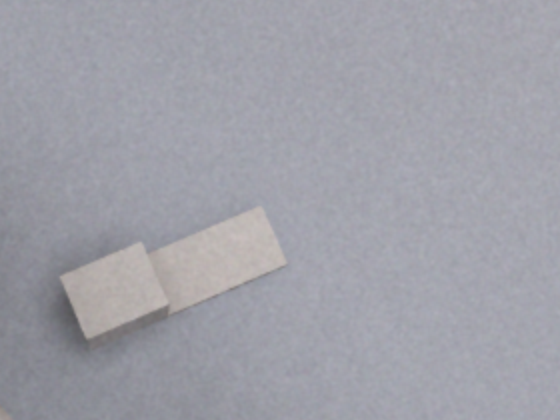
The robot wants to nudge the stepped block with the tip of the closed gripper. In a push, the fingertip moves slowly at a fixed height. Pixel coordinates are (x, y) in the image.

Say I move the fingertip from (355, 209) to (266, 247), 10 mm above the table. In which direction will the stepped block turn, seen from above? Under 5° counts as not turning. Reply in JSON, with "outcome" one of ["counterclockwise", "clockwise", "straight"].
{"outcome": "straight"}
